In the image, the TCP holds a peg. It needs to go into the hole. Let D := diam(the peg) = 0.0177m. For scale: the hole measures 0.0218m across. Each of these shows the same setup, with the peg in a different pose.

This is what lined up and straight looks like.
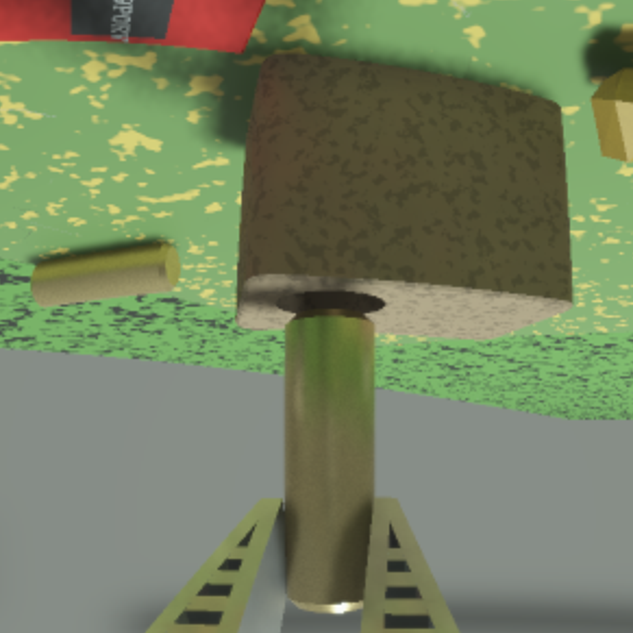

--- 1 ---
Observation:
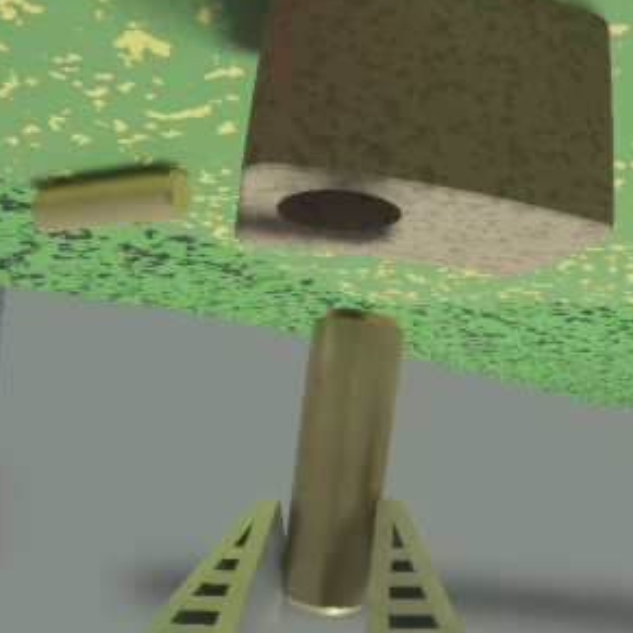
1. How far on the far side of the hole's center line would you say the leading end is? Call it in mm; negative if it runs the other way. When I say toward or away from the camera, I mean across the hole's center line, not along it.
12.7
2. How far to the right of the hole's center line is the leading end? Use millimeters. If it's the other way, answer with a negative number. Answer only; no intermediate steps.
5.5
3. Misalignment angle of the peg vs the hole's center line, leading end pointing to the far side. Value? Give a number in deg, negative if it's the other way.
-3.2

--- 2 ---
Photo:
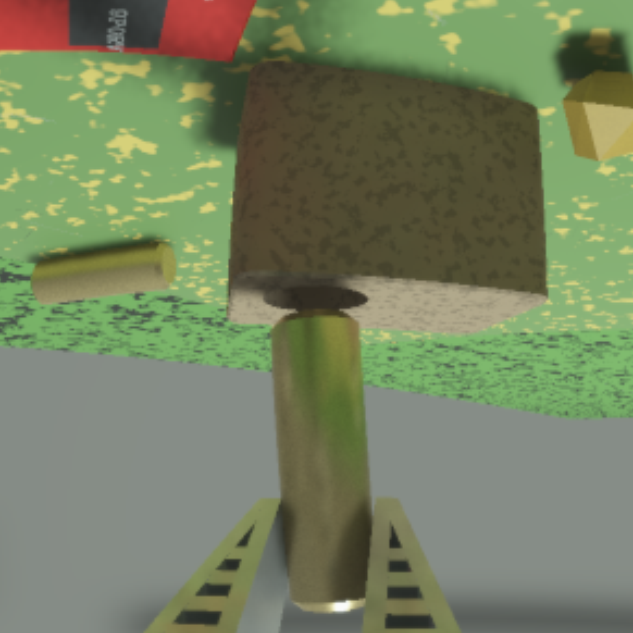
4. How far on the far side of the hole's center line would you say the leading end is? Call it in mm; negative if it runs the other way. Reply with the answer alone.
-5.1
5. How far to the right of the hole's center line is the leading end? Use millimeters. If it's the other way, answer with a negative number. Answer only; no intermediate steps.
-0.2
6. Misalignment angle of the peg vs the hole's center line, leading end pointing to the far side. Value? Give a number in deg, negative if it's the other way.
1.7

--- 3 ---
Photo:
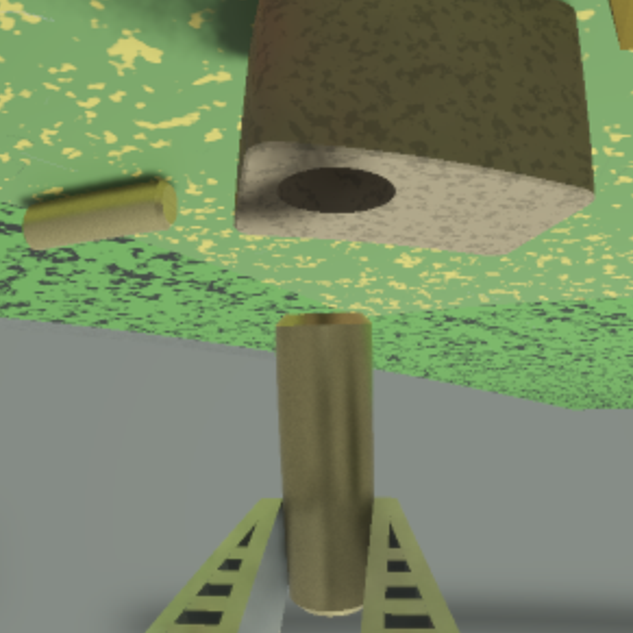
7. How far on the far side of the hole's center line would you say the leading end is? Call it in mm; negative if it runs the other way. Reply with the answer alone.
3.0
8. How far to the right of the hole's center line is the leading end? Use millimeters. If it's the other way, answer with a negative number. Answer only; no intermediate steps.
-1.8
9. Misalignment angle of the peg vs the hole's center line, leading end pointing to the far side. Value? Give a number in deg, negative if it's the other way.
-13.2

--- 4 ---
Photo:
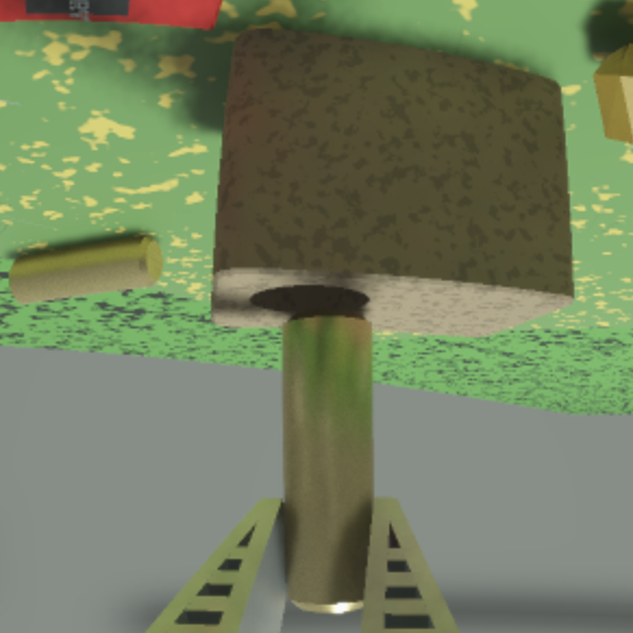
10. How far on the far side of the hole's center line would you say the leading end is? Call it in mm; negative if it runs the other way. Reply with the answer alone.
10.2
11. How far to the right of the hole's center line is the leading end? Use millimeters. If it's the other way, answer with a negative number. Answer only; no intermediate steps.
3.4
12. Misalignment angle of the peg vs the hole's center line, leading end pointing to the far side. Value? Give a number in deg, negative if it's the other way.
0.8

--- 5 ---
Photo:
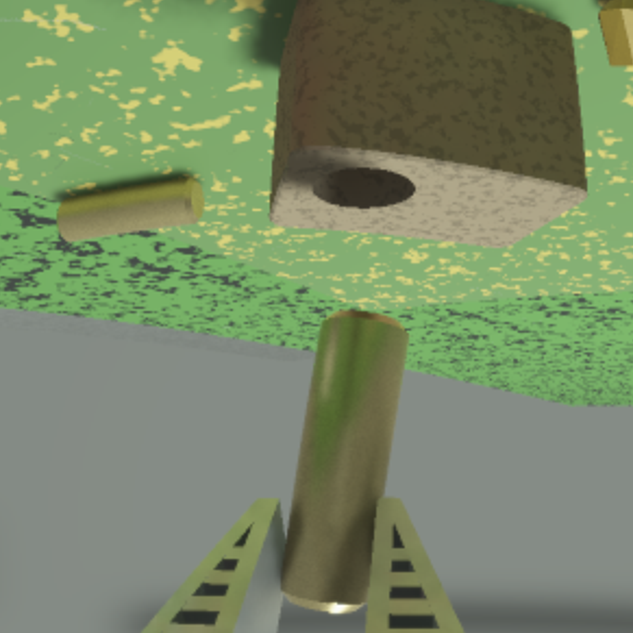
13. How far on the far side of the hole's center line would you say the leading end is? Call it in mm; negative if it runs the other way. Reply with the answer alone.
-3.0
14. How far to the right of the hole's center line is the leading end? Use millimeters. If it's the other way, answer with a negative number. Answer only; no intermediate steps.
1.1
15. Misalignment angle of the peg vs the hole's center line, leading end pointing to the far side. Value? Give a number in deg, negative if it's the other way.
2.0

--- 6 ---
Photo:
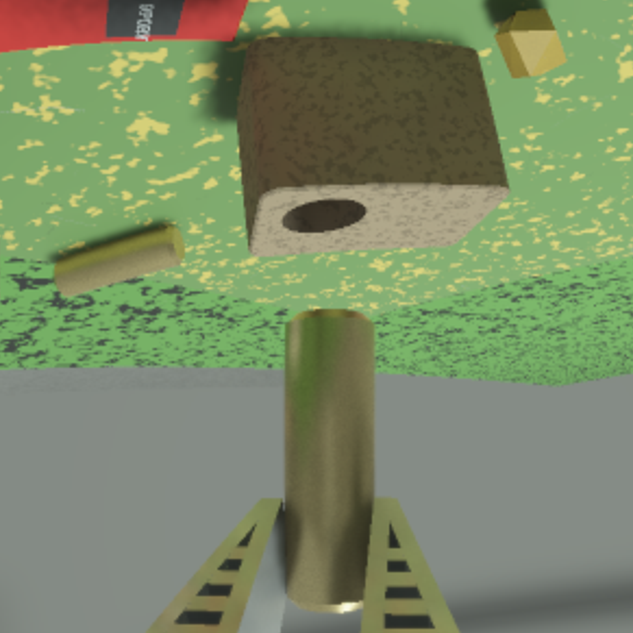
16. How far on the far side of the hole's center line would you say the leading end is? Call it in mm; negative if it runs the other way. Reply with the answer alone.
-31.9
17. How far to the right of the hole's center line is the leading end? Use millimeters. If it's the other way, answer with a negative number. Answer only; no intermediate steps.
-1.6
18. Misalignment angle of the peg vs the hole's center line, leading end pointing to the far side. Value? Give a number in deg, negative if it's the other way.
-1.3

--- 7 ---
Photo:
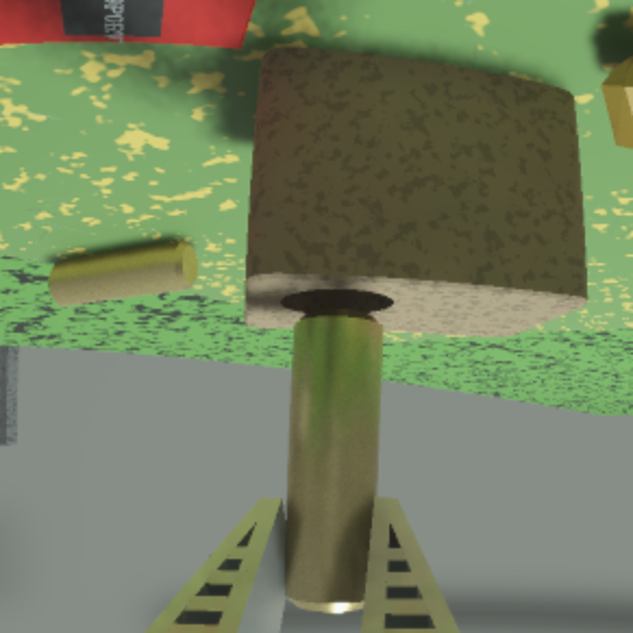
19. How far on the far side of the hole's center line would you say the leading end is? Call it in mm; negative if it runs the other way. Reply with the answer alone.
3.7
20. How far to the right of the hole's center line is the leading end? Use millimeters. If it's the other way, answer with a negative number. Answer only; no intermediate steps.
0.6
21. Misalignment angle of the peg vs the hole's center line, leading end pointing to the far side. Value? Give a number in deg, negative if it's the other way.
1.3
